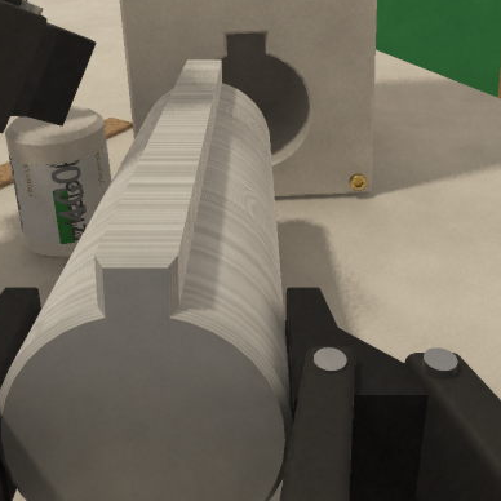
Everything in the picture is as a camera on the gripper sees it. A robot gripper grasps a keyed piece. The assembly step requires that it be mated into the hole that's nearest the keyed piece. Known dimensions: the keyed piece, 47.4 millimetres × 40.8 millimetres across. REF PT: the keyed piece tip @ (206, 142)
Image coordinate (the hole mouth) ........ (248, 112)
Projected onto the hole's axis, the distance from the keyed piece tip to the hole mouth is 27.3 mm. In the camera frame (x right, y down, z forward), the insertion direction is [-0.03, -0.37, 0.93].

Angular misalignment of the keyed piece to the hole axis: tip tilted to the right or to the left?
right
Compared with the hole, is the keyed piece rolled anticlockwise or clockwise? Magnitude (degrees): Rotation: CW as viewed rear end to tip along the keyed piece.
clockwise, 2.2°
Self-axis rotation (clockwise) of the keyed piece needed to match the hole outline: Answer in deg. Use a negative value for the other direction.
-2.2
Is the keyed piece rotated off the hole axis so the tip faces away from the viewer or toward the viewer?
away
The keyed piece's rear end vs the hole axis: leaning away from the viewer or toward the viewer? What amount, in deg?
toward, 6.1°
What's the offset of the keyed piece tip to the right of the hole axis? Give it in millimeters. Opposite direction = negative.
-14
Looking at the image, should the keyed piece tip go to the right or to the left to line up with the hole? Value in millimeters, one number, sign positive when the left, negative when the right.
-14
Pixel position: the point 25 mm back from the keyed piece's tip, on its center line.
(200, 167)
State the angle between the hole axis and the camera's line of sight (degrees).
20.6°
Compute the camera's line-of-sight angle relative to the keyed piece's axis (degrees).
17.3°
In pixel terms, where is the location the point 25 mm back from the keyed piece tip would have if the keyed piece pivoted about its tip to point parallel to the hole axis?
(203, 176)
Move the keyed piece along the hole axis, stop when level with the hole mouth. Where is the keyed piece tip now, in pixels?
(208, 112)
